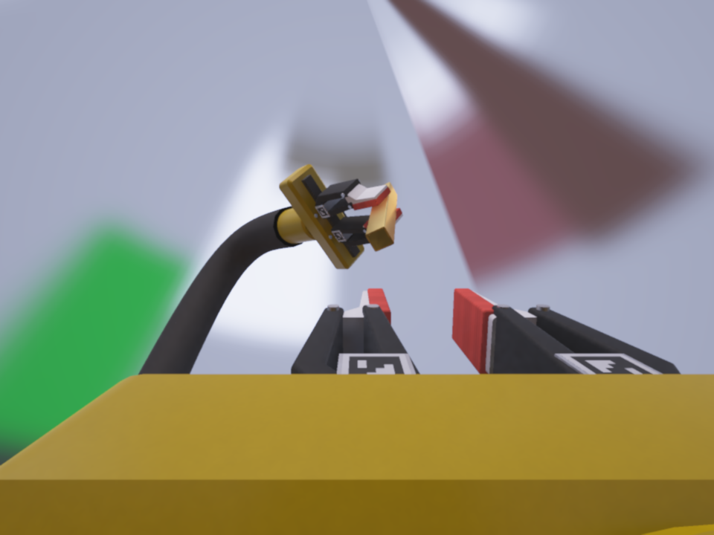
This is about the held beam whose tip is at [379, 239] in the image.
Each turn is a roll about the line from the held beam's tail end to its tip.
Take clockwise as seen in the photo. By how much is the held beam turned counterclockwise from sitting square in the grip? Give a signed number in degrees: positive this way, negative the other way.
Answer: 0
